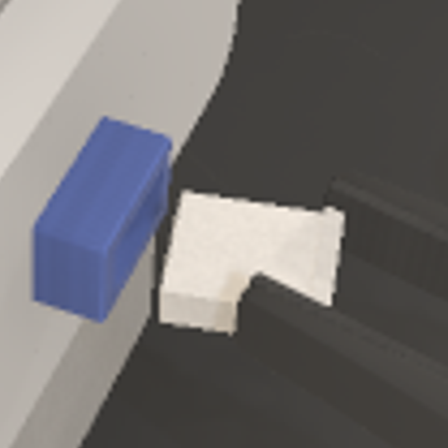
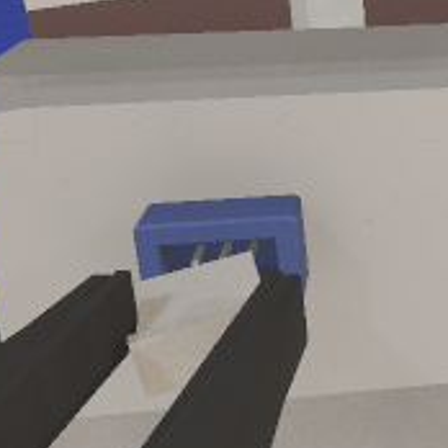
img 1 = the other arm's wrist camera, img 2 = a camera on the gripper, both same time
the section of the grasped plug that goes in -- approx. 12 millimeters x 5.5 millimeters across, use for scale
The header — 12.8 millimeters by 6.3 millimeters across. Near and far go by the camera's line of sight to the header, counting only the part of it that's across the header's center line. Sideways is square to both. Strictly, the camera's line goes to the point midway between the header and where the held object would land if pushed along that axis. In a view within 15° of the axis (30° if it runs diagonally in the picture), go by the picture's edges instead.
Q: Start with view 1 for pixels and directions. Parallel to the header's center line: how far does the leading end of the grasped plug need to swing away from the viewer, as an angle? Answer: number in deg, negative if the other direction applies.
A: 7
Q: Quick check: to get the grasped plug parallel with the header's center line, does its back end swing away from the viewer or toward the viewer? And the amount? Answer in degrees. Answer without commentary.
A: 7° toward
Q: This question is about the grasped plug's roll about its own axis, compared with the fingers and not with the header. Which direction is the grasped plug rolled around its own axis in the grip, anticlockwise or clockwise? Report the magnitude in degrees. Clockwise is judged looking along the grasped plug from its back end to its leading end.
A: 9° anticlockwise
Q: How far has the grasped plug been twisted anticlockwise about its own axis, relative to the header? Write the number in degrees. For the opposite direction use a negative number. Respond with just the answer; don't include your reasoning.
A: 9
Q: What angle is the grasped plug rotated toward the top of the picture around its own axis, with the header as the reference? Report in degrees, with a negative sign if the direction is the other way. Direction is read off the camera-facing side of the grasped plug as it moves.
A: -9
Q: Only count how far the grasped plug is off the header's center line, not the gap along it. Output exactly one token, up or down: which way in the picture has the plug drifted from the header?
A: down
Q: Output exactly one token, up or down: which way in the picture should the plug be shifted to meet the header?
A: up
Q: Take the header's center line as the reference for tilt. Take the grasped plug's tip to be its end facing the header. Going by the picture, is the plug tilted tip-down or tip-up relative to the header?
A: tip-down
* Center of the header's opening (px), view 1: (138,229)
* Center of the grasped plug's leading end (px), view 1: (169,255)
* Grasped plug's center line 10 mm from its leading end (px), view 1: (269,271)
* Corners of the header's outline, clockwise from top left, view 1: (163,166), (160,209), (112,294), (114,251)
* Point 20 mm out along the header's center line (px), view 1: (330,291)
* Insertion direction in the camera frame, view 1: [-0.93, -0.30, 0.22]
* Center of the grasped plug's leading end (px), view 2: (202,287)
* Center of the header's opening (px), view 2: (220,266)
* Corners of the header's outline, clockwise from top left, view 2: (157,245), (275,237), (281,287), (164,296)
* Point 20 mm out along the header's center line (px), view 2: (189,347)
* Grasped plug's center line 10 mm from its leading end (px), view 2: (206,323)
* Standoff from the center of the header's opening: 3.9 mm
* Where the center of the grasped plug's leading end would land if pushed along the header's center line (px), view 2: (208,273)
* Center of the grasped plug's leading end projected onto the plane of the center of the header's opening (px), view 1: (133,243)
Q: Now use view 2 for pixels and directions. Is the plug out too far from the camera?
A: Yes
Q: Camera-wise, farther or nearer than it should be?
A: Farther
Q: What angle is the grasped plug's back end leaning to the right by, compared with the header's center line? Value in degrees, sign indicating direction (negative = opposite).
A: 10
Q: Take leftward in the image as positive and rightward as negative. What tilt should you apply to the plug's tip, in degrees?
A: -10°
